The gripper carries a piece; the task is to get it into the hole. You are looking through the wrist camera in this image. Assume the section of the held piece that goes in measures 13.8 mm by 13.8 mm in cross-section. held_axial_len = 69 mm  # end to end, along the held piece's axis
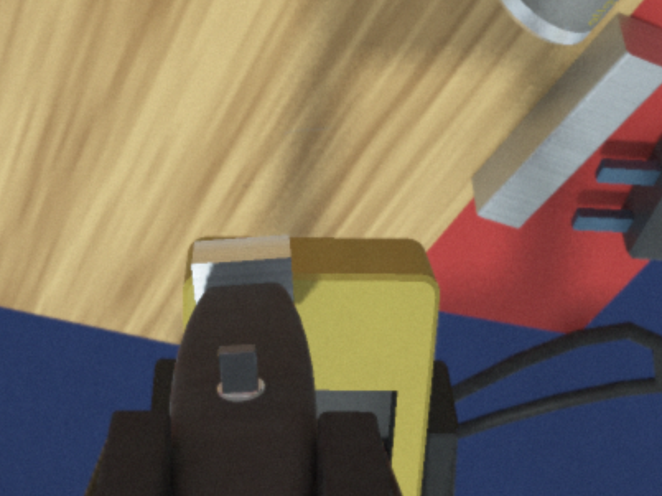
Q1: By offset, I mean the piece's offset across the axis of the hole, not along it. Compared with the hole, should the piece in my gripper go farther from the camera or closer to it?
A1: It should go farther from the camera.

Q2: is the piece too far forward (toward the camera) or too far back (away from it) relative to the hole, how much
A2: too far forward, 28.9 mm

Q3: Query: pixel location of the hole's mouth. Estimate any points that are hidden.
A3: (348, 430)

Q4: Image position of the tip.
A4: (245, 280)

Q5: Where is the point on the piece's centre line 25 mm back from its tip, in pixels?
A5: (244, 355)

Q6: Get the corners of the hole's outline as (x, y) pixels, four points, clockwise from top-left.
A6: (304, 389), (397, 390), (391, 469), (301, 468)

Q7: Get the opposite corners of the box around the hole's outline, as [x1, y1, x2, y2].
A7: [301, 389, 397, 469]

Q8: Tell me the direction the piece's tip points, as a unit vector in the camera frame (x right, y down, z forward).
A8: [-0.02, -0.49, 0.87]

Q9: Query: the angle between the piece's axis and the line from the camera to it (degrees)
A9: 23

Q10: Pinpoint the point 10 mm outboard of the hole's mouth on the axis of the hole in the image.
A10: (354, 463)

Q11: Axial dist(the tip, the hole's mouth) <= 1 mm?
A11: No

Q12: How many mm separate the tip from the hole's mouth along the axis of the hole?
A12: 2.6 mm

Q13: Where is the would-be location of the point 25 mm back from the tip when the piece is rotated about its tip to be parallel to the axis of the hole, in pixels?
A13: (244, 355)

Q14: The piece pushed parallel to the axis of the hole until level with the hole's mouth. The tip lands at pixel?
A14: (245, 273)
